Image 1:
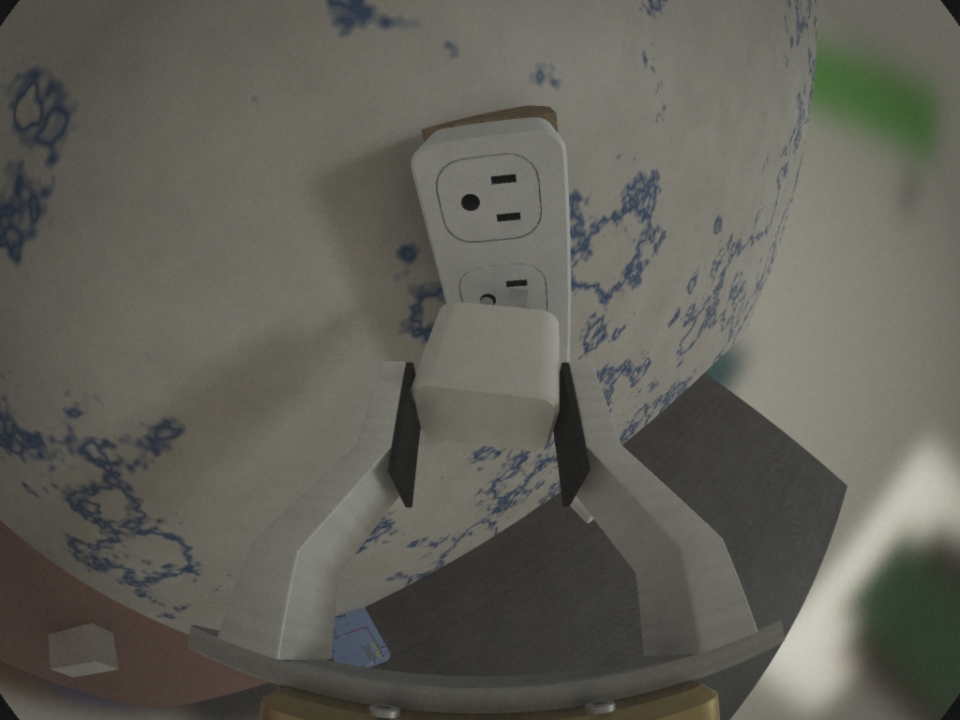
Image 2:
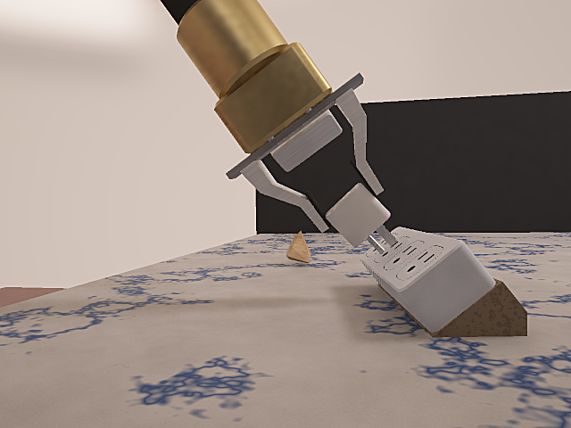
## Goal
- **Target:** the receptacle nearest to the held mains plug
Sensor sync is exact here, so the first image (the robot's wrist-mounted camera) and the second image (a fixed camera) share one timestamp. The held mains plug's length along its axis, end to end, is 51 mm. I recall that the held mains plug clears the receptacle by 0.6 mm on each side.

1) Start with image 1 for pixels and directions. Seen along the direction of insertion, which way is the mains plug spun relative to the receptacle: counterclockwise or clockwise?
It's spun clockwise.

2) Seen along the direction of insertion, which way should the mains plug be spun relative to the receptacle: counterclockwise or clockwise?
It should be spun counterclockwise.

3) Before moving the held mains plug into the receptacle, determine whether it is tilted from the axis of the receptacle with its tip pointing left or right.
Right

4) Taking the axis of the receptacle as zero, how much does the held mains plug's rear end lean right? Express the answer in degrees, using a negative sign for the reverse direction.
-5

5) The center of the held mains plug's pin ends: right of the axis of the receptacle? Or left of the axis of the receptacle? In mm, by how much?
Left, 0.3 mm

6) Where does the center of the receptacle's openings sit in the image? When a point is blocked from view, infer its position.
(504, 298)

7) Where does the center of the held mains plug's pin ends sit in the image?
(503, 303)

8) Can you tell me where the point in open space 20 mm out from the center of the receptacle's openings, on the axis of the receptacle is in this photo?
(503, 335)

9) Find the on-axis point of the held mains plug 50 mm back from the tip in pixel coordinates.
(483, 418)

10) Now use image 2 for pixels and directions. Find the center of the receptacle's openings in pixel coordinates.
(391, 249)

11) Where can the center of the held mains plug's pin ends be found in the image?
(388, 247)

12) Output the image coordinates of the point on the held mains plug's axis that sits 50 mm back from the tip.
(343, 200)

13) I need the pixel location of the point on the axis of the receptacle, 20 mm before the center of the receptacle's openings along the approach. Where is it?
(374, 229)

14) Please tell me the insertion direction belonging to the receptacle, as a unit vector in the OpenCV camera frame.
[0.63, 0.78, 0.01]

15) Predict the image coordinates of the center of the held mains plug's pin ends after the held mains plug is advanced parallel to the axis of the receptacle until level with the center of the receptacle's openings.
(390, 249)

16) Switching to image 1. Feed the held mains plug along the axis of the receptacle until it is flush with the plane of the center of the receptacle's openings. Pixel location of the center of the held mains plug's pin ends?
(503, 299)
